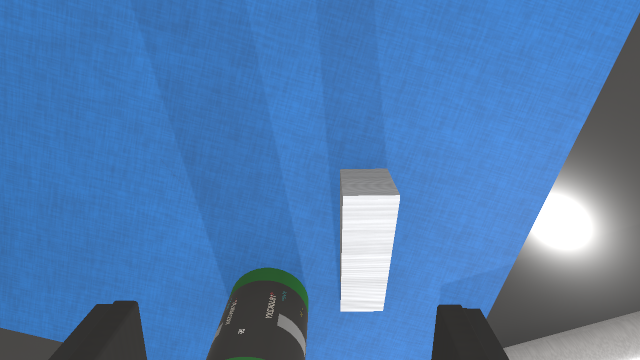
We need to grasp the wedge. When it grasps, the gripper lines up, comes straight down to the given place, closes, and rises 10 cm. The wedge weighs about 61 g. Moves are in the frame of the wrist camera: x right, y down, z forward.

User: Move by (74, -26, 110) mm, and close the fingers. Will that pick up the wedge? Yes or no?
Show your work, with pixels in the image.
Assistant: Open fingertips: (360, 216) and (511, 218)
Their height above the table: 23 mm
Way in: a finger hits the wedge at (352, 208).
Answer: No

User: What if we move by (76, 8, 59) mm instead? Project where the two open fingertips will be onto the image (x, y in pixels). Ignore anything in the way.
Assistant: (376, 304) and (570, 306)

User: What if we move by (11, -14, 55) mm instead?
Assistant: (224, 255) and (422, 257)

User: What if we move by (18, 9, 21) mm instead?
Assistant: (222, 340) and (467, 343)
